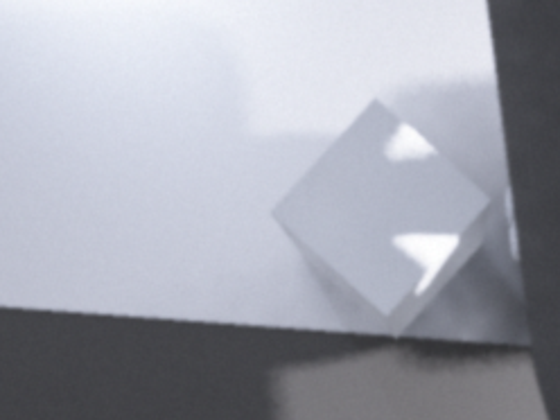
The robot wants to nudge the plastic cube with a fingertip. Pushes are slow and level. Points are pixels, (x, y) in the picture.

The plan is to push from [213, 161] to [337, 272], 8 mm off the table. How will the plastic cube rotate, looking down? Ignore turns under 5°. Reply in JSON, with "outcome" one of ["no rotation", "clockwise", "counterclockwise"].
{"outcome": "counterclockwise"}
